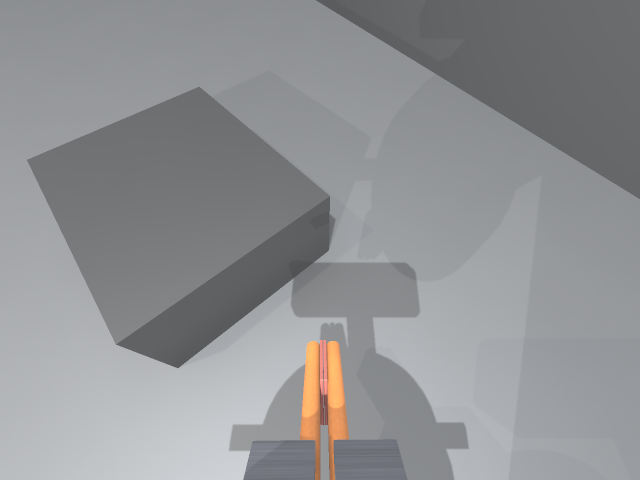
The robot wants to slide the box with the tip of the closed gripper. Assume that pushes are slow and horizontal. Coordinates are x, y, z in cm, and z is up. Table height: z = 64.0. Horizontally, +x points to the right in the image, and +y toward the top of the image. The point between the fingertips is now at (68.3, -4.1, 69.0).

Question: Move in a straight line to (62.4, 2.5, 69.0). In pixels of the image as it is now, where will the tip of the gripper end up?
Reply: (212, 228)

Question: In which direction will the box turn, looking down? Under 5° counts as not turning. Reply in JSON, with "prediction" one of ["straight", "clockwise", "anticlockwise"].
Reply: {"prediction": "straight"}

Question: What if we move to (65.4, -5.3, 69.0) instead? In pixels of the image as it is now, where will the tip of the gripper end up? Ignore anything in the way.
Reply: (249, 390)

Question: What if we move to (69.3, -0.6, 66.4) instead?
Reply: (340, 301)

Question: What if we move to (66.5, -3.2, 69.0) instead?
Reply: (280, 337)

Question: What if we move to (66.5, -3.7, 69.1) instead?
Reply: (278, 349)

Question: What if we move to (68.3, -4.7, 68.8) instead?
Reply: (323, 377)
